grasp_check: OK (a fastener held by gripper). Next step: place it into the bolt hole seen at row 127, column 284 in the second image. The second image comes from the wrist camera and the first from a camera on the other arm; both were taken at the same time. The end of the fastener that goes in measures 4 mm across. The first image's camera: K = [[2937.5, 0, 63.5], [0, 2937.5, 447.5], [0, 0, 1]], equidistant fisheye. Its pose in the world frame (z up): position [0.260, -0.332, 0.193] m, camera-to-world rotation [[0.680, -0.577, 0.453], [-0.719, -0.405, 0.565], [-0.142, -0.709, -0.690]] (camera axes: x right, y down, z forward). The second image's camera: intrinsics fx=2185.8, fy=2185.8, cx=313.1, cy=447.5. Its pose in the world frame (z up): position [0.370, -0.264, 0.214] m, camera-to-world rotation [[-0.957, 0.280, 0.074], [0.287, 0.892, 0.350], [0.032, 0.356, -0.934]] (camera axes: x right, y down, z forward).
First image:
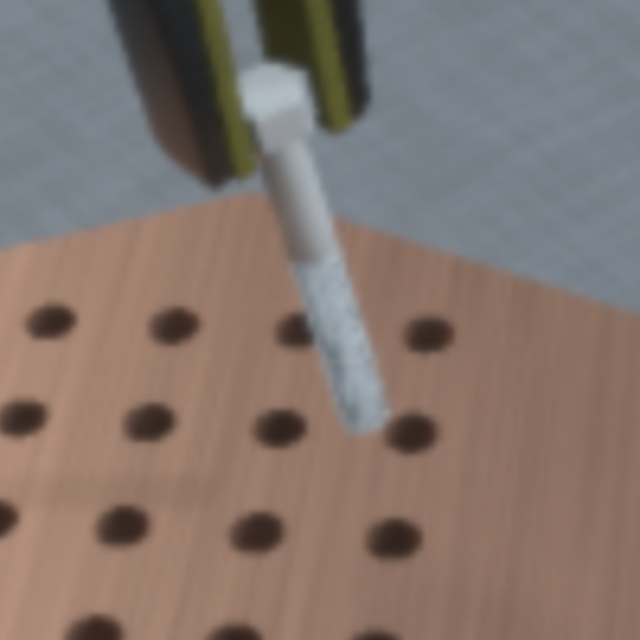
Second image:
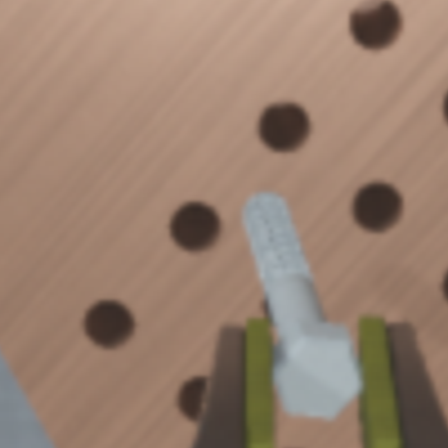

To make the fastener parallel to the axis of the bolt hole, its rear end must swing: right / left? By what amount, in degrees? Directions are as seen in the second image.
6.1° left
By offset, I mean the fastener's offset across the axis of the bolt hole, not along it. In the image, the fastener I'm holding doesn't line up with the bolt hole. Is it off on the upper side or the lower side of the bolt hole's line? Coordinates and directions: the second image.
lower
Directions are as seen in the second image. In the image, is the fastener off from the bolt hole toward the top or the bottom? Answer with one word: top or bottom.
bottom
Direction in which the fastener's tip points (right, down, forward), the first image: [0.29, 0.72, 0.63]
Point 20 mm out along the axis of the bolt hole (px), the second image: [289, 181]
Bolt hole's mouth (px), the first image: [393, 539]
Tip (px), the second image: [265, 212]
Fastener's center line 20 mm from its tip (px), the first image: [304, 224]
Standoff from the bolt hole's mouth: 8.1 mm
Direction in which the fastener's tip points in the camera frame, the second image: [-0.14, -0.46, 0.88]
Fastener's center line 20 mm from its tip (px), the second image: [296, 307]
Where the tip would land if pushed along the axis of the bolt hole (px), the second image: [264, 189]
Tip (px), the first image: [365, 418]
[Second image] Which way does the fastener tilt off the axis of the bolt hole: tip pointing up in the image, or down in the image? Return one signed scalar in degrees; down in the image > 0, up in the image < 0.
-7.0
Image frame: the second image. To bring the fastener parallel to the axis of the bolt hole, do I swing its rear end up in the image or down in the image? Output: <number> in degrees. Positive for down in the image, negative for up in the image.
-7.0
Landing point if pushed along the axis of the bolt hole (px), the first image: [372, 489]
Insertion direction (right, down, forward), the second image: [-0.03, -0.36, 0.93]
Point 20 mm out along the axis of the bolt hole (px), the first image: [376, 356]
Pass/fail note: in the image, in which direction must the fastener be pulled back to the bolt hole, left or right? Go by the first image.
Right
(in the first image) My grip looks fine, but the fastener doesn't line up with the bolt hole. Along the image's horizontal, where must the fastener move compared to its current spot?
To the right of it.
